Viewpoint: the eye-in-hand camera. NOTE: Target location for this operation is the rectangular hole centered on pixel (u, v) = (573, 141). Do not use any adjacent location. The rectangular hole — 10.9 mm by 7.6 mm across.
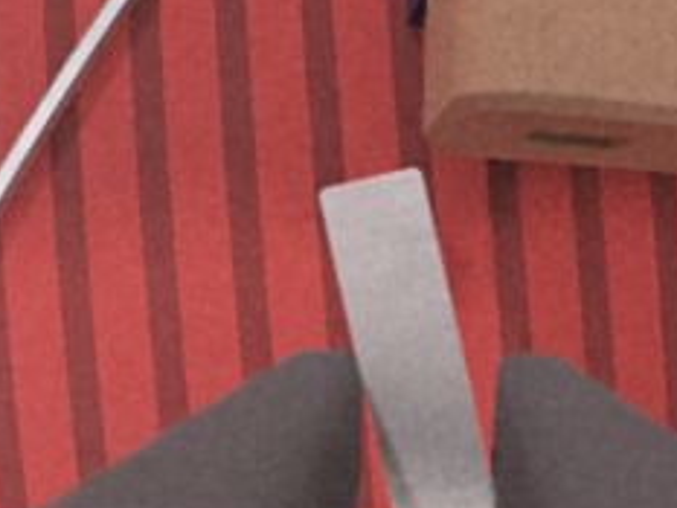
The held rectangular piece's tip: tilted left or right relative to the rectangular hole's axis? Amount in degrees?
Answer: left, 15°

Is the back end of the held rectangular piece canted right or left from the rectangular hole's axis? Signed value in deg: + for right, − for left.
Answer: 15

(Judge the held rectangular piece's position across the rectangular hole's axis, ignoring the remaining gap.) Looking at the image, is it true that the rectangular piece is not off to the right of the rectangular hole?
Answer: Yes

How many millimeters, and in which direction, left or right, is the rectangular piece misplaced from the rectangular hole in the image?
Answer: 21 mm, left

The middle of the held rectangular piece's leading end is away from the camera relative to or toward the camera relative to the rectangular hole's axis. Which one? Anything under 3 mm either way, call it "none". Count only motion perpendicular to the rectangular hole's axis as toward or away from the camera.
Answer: toward

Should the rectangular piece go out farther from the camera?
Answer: Yes

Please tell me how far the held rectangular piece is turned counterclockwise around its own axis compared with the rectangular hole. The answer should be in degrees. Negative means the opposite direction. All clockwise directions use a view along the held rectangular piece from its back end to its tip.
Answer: 9

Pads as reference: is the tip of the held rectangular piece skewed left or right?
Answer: left

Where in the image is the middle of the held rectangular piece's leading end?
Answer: [370, 181]

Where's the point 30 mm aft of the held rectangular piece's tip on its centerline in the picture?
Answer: [439, 484]

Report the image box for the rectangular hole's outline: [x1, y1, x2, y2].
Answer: [517, 131, 632, 151]

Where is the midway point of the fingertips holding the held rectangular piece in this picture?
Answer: [427, 414]

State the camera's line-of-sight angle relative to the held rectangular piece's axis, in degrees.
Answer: 83°

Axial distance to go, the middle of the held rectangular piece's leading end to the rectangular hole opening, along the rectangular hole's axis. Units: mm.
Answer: 7 mm

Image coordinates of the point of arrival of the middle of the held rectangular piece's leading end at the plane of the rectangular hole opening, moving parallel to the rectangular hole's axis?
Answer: [373, 107]

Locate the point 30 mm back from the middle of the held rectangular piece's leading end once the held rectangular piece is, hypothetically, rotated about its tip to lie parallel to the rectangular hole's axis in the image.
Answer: [361, 492]

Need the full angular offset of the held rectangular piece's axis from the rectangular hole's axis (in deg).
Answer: 15°
